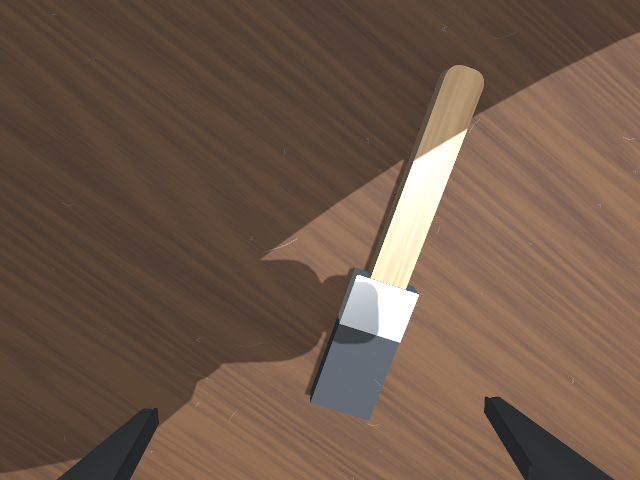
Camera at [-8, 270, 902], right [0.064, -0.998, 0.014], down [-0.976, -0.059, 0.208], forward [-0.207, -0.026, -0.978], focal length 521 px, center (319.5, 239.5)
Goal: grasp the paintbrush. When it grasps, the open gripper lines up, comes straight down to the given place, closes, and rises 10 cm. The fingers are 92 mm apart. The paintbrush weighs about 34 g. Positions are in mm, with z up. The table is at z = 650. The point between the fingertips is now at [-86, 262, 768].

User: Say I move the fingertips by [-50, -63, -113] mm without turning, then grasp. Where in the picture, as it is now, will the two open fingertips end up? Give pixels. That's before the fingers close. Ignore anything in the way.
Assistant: [343, 391] and [520, 385]

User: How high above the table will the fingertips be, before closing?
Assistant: 4 mm

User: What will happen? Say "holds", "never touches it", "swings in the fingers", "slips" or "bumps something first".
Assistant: bumps something first

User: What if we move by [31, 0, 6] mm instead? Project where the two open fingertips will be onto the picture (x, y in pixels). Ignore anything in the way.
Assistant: [152, 319] and [506, 308]

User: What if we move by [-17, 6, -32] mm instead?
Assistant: [166, 408] and [429, 399]

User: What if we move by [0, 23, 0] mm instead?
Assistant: [77, 411] and [404, 400]
